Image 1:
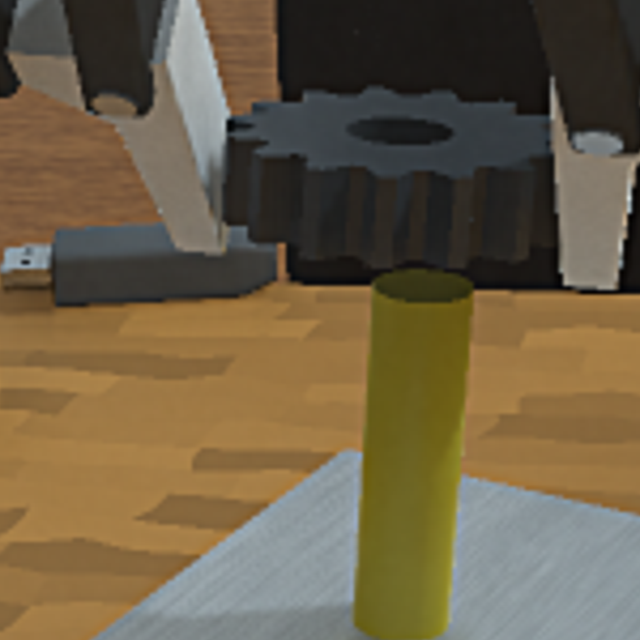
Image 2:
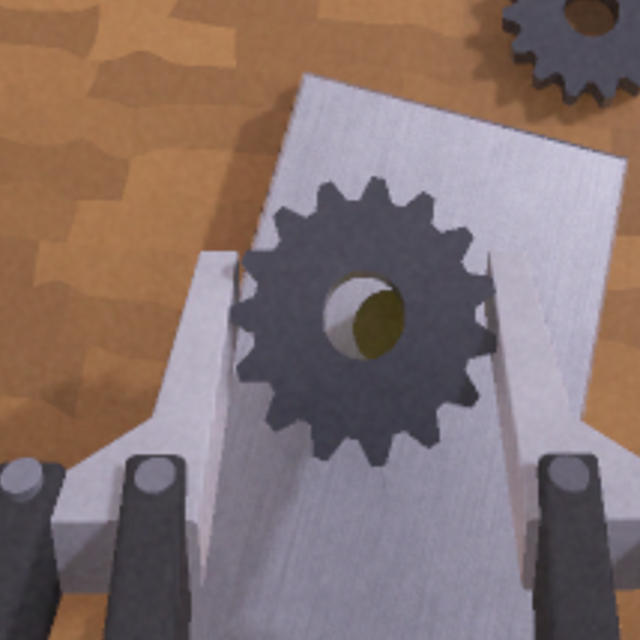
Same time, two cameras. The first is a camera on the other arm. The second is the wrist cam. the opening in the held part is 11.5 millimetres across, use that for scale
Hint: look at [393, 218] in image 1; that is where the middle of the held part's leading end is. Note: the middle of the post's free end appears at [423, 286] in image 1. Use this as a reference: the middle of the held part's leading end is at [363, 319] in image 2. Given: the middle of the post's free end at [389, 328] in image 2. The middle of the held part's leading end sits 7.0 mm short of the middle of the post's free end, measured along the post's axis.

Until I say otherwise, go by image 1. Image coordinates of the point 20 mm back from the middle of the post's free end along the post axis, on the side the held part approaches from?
[435, 107]
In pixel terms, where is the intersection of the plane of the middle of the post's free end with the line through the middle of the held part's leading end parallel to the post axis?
[389, 279]
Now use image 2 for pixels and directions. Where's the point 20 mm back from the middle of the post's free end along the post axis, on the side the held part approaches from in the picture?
[392, 325]
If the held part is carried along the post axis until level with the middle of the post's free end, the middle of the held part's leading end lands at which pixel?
[363, 320]
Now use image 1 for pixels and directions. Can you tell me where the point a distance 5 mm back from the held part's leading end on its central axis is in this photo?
[396, 173]
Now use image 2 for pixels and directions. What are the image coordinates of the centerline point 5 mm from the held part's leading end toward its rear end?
[363, 316]
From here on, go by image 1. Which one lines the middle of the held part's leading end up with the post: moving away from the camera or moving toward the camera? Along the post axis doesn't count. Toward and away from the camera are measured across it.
Toward
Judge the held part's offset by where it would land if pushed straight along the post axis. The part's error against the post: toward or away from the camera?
Away
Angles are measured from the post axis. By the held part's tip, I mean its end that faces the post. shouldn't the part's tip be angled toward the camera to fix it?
no
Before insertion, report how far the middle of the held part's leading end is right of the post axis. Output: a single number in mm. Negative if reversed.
-3.6
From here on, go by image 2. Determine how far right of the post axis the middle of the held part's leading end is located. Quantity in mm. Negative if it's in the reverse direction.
-3.8
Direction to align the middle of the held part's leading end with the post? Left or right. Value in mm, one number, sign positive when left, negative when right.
-3.8
